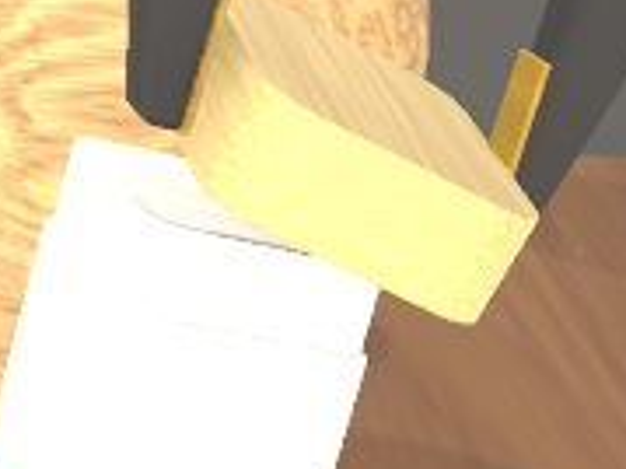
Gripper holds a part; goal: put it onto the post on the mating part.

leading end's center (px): x=307, y=194
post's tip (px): x=225, y=200
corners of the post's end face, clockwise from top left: x=67, y=132, x=288, y=181, x=396, y=274, x=152, y=222
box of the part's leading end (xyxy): [141, 61, 488, 340]
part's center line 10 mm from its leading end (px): x=349, y=121
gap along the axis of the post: 7.3 mm
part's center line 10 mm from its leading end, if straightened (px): x=331, y=112

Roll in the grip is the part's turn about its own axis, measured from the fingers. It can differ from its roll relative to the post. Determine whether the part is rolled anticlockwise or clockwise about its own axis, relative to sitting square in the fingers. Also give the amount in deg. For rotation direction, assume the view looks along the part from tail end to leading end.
clockwise, 4.8°

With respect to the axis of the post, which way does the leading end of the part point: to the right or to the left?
left

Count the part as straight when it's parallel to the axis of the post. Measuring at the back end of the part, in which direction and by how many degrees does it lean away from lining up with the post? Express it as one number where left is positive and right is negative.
-13.7°

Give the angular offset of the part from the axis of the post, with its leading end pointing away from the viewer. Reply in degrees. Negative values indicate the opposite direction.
2.9

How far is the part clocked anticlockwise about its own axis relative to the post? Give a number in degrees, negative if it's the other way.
-4.1

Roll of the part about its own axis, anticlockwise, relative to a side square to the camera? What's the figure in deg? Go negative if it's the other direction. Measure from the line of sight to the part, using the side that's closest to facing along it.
18.9

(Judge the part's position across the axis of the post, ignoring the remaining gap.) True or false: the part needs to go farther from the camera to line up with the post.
True

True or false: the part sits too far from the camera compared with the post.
False
